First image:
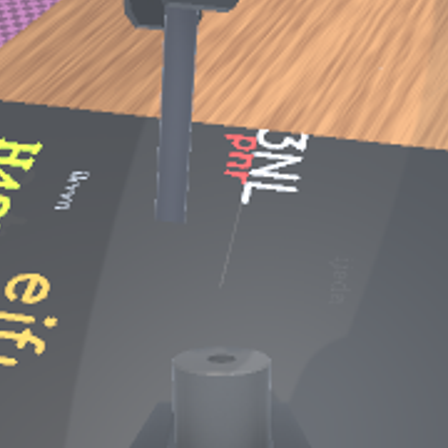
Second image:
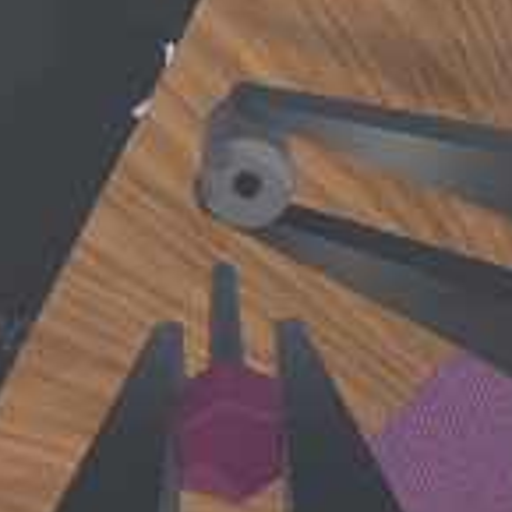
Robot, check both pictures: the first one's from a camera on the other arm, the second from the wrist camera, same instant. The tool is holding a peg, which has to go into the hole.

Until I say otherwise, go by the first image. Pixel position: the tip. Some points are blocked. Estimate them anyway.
(170, 220)

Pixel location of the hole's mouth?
(221, 358)

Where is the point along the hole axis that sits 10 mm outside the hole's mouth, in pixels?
(221, 301)

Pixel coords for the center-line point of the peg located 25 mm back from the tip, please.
(180, 43)

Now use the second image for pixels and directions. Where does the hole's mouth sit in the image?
(247, 184)

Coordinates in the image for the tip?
(223, 275)

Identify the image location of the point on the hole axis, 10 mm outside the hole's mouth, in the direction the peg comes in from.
(248, 205)

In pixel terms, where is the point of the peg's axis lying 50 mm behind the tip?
(229, 433)

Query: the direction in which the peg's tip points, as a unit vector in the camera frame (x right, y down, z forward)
[-0.07, -0.45, 0.89]

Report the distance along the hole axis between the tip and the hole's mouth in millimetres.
23 mm

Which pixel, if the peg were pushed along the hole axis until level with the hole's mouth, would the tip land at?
(223, 221)

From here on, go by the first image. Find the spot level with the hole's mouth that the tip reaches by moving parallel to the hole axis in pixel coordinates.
(175, 356)

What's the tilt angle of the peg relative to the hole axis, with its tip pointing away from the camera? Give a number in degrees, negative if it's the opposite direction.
-1

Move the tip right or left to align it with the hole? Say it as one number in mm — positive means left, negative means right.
-8

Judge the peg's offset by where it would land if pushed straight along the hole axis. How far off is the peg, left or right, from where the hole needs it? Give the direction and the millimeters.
8 mm left

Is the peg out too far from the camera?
Yes

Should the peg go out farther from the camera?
No
